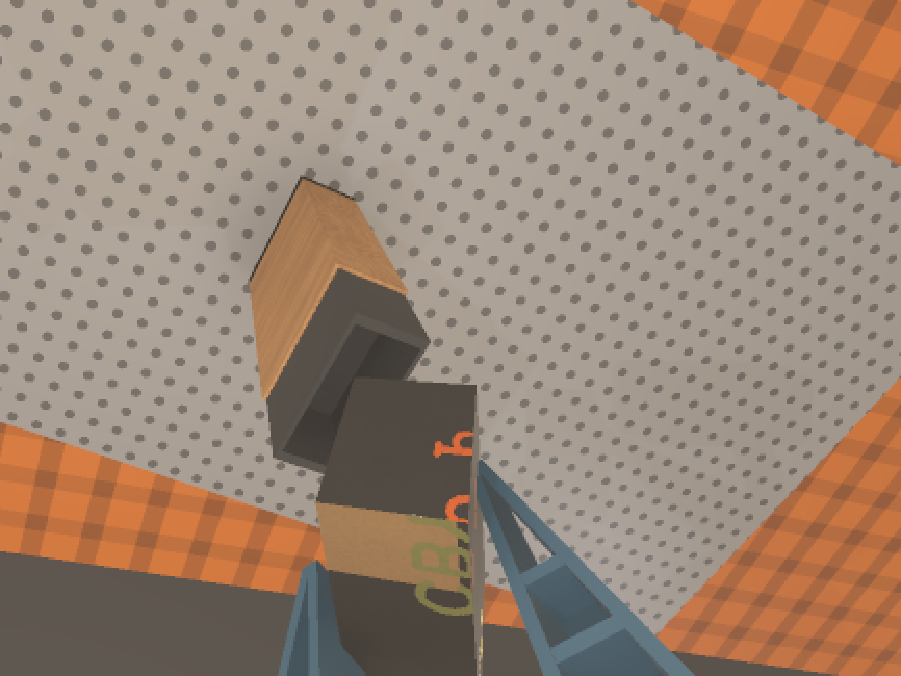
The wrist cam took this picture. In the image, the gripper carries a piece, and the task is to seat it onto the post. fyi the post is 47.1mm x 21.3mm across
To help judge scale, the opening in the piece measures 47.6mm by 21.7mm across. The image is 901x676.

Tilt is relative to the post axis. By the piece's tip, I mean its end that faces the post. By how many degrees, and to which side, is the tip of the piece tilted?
22.6° to the right

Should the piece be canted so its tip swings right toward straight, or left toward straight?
Left

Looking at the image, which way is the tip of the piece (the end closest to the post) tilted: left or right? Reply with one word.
right

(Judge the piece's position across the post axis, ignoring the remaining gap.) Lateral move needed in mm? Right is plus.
-10.3 mm

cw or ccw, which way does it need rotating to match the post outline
cw

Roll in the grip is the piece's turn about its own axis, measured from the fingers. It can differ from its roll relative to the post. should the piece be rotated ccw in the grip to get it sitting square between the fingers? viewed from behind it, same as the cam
yes

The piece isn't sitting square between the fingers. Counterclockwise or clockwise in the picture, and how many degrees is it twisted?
Clockwise, 30.9°
